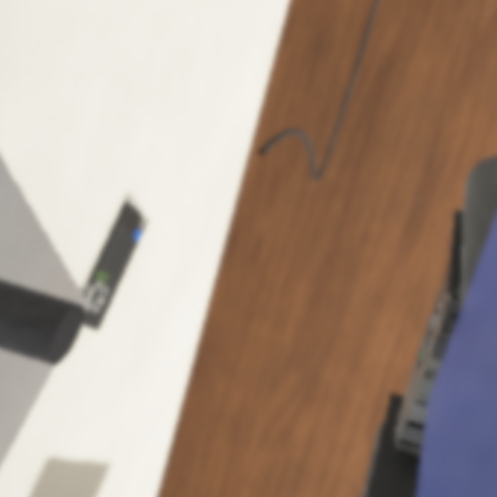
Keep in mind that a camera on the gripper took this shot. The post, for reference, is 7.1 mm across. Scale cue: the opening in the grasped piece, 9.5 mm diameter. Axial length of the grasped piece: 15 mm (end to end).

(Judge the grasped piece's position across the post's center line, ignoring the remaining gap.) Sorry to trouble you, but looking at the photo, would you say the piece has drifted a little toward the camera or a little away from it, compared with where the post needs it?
away

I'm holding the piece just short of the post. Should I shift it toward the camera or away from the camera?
I should shift it toward the camera.

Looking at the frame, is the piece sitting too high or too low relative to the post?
Too high

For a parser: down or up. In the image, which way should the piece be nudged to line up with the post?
down

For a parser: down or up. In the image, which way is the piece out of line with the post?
up
